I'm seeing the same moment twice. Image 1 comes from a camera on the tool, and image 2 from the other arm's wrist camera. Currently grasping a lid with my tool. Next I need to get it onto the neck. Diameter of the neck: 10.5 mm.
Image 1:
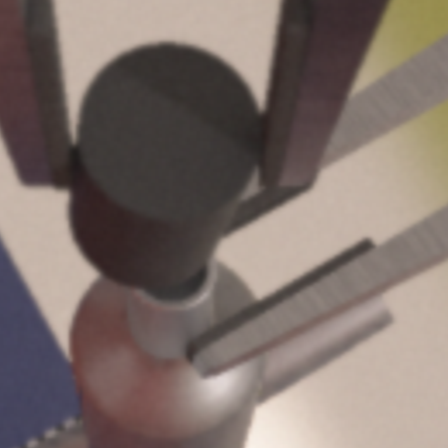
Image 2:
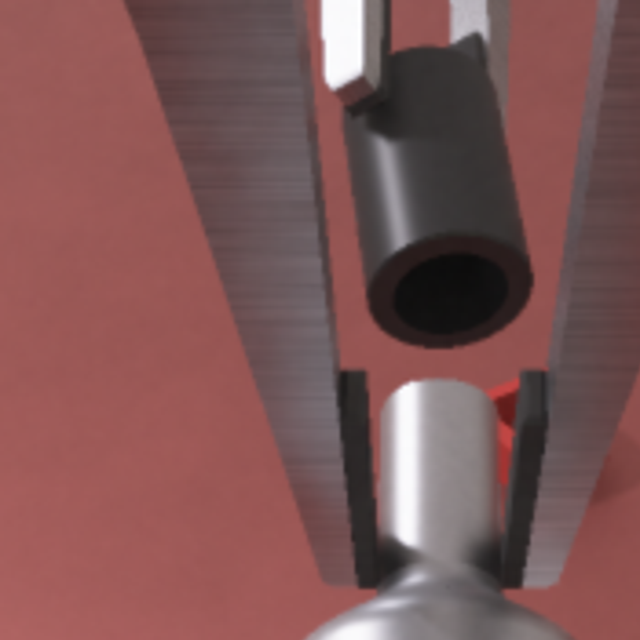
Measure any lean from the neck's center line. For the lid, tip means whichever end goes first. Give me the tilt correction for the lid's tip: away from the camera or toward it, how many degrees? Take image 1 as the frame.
Toward the camera, 5°

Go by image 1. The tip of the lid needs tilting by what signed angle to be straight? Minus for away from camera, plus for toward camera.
+5°

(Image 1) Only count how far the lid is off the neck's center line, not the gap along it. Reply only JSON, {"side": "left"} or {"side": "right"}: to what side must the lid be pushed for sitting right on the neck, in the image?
{"side": "right"}

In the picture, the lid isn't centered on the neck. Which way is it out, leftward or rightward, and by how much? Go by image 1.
Leftward, 2.7 mm

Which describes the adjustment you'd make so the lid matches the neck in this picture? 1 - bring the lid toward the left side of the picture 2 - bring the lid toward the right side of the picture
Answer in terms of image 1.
2

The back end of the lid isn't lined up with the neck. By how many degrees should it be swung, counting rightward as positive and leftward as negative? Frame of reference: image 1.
-6°

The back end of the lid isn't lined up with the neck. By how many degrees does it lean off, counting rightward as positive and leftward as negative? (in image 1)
+6°
